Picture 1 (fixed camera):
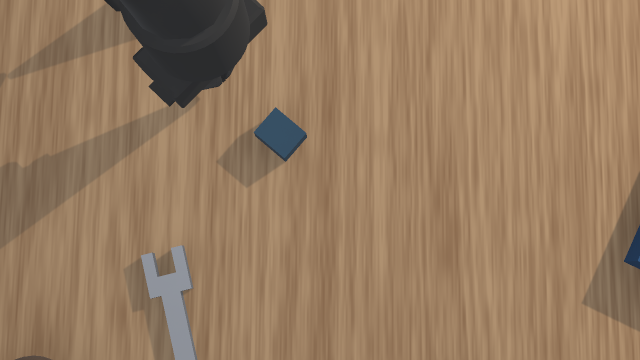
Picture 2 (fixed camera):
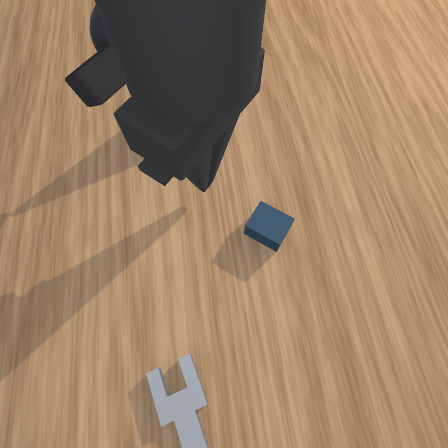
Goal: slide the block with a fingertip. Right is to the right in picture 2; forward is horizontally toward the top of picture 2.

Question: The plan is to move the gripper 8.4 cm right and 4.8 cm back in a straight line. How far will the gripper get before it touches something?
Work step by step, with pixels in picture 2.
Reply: Path of the gripper's tip: [206, 185] to [306, 236]
Height above the table: 1.5 cm to 1.5 cm
After 4.6 cm, a finger hits the block at [259, 202].
Answer: About 4.6 cm
